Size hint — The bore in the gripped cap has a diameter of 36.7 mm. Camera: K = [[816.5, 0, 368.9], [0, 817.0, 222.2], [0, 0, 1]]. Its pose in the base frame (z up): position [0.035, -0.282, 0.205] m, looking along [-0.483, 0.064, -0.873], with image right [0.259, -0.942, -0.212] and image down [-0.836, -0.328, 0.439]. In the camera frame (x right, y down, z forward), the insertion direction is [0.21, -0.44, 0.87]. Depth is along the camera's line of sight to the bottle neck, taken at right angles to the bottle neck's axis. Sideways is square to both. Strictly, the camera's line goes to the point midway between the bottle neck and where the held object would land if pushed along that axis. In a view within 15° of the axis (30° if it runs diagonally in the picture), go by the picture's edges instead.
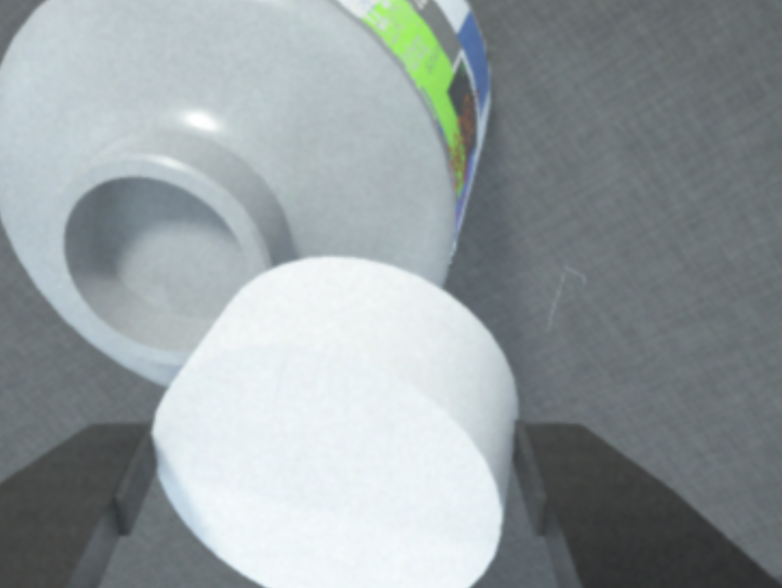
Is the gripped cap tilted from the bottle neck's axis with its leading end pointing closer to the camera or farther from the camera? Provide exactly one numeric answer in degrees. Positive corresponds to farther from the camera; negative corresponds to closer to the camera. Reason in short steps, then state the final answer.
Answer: Leading end at (360, 390)
10 mm back along its center line: (338, 443)
If it were straight, that would be at (342, 441)
The difference has a component of 3.9 px farther from the camera
At about 6.21 px/mm, that's 3.9 / 6.21 = 0.6 mm
Its tail end leans asin(0.6 / 10) = 3° that way, so its leading end points closer to the camera
So: -3
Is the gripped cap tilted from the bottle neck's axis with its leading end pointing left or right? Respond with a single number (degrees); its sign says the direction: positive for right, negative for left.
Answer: 1
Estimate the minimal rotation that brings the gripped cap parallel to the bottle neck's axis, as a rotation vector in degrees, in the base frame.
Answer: [2, 3, 0]
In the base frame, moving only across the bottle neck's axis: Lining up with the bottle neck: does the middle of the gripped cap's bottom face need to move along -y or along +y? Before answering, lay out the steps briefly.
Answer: Move right ≈ -32.8 mm, along [-0.24, -0.97, 0.00]
Move farther from the camera ≈ 7.3 mm, along [-0.97, 0.24, 0.00]
y: -32.8 × -0.97 + 7.3 × 0.24 = 33.6 mm
So: +y
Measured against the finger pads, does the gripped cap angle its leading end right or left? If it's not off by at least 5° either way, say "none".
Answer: right
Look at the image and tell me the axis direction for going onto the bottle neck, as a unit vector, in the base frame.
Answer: [0.00, 0.00, -1.00]
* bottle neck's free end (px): (155, 268)
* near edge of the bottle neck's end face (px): (199, 179)
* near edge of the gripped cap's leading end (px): (439, 287)
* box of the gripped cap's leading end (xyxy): [216, 257, 517, 504]
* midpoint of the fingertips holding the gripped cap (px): (336, 437)
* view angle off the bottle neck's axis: 40°
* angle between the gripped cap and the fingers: 18°
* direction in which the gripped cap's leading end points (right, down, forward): [0.25, -0.48, 0.84]
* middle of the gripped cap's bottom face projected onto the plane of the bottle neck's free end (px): (373, 352)
